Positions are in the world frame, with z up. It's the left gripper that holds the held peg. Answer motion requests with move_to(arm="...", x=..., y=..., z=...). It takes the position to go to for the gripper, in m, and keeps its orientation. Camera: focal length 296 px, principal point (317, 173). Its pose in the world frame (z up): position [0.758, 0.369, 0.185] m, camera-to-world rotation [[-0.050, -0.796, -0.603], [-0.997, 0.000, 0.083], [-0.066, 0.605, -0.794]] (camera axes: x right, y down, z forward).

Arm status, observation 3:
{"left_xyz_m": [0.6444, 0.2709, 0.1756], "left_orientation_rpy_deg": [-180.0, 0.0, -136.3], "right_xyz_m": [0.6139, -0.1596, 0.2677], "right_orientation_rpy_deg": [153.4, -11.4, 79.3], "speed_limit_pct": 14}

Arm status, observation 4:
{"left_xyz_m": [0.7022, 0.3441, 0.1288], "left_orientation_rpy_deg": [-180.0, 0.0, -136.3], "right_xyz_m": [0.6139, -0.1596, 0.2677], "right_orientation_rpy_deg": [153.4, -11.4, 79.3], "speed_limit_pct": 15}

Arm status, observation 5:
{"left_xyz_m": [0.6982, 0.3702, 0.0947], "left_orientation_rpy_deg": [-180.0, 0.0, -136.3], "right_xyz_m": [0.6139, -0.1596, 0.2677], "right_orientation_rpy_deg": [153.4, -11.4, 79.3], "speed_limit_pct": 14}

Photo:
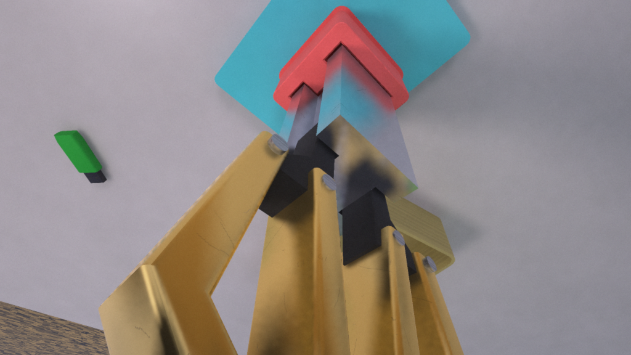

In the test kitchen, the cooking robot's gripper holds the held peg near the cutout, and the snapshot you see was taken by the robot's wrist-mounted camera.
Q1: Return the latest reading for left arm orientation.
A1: [-180.0, 0.0, -136.3]

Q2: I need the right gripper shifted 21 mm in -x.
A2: move_to(arm="right", x=0.5929, y=-0.1596, z=0.2677)

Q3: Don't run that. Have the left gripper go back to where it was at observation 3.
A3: move_to(arm="left", x=0.6444, y=0.2709, z=0.1756)
